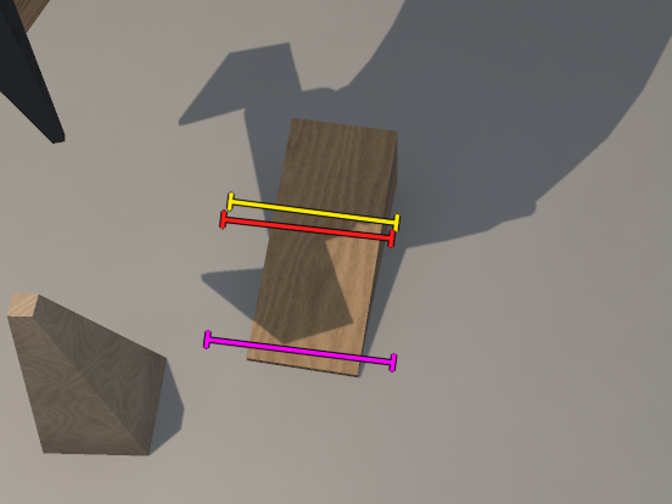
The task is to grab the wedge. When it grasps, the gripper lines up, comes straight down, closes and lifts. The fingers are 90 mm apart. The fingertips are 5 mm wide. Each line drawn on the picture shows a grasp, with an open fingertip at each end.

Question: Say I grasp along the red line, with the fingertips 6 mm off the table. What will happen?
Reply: It's held firmly, and lifts cleanly.
